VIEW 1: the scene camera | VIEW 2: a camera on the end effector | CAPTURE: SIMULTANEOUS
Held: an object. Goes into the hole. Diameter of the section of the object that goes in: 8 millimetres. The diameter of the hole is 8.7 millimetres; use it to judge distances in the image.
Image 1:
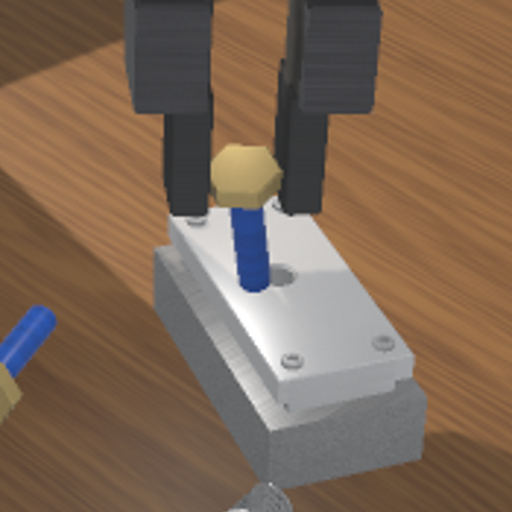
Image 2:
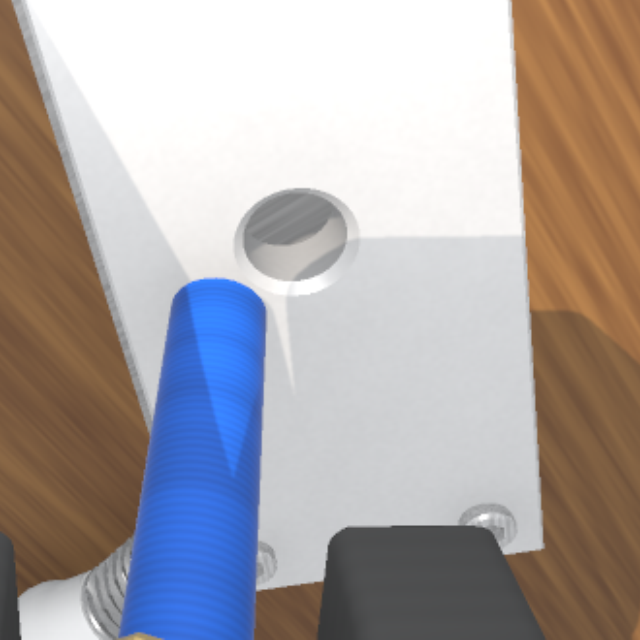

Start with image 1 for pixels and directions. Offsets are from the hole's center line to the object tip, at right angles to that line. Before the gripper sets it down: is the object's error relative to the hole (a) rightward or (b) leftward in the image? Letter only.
b
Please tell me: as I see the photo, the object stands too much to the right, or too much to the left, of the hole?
Too much to the left
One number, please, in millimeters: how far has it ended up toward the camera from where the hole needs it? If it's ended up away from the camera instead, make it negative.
+6 mm
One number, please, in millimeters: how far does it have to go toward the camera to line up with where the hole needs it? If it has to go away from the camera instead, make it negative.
-6 mm
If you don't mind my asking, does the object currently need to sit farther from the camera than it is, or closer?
farther
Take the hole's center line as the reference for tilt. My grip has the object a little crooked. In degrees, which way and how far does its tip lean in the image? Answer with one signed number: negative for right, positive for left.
-6°
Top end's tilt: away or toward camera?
toward
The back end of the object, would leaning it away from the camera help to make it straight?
Yes
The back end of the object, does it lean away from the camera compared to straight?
No
